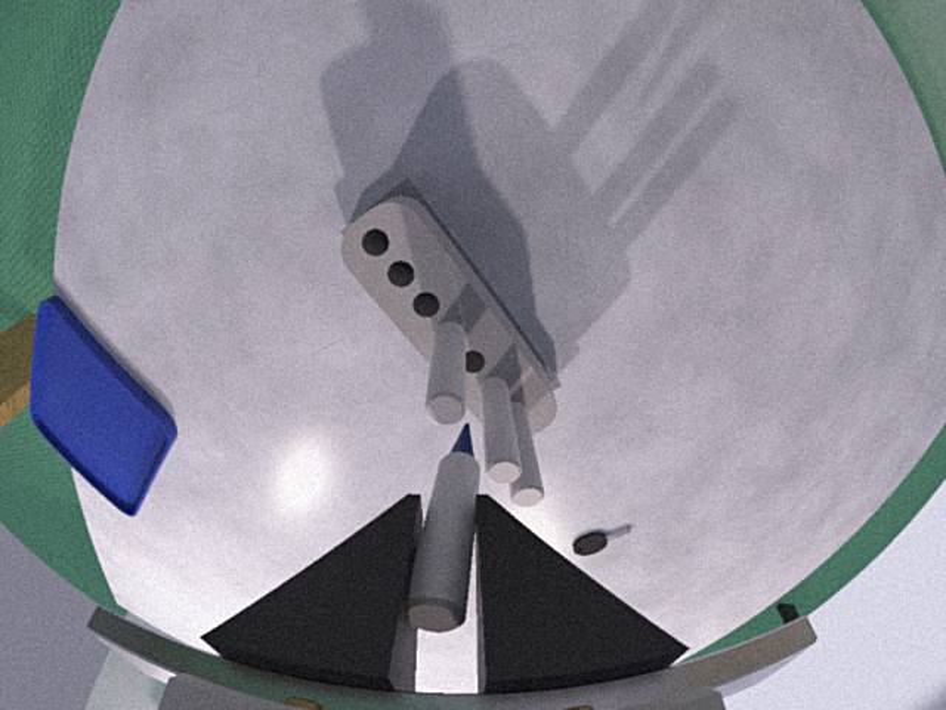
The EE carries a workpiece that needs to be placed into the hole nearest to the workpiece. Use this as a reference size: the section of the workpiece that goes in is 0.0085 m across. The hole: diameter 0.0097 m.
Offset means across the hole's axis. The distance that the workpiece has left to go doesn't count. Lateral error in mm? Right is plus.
-3 mm

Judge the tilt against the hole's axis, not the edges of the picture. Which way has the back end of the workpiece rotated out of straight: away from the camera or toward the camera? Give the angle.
Toward the camera, 9°

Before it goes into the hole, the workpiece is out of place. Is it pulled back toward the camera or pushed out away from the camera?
Pushed out

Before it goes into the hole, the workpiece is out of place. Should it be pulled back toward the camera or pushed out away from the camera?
Pulled back

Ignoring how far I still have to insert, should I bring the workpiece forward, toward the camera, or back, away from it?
I should bring it forward.

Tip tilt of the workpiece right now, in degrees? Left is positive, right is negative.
-5°

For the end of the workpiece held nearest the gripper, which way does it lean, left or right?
left
